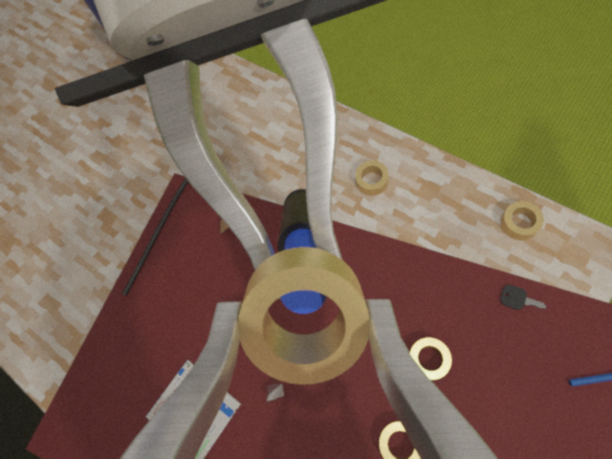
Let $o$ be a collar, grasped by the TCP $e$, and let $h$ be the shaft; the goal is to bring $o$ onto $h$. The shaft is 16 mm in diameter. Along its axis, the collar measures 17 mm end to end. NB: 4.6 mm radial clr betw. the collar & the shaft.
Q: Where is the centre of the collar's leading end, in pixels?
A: (303, 302)
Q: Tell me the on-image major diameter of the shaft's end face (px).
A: 47 px
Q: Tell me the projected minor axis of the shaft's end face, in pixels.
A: 43 px
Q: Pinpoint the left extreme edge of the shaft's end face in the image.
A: (279, 292)
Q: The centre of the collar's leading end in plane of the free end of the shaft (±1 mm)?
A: Yes
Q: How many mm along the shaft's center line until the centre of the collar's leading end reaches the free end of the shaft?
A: 0.2 mm
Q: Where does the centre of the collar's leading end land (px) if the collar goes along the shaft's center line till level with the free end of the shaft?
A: (303, 301)
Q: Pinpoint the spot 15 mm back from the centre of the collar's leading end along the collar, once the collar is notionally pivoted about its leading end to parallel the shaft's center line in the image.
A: (304, 324)
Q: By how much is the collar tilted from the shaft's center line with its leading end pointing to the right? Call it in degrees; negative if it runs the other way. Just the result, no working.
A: 0
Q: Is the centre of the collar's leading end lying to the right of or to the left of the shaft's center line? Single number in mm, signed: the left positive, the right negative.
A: -0.1
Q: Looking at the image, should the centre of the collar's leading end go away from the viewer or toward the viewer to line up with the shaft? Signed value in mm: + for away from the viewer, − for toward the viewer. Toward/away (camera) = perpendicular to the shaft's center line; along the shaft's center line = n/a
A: -3.5
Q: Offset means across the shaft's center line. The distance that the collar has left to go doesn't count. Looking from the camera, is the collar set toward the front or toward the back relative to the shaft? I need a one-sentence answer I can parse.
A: It is set toward the back.
